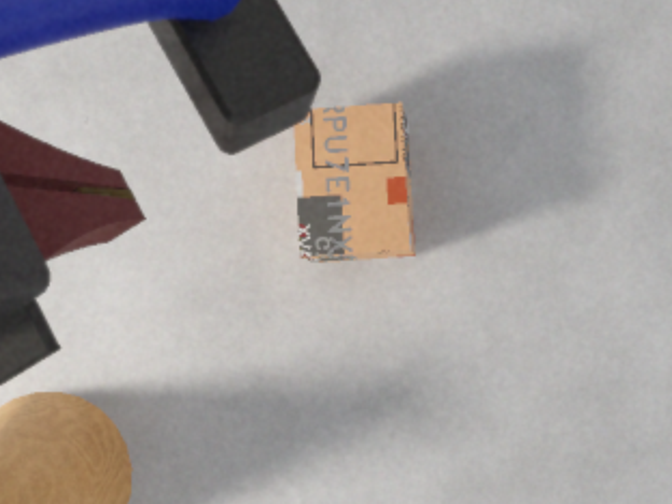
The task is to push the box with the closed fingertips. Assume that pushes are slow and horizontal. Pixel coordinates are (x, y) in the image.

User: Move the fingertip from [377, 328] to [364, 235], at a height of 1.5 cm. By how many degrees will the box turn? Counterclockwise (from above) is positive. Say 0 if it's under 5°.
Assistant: 0
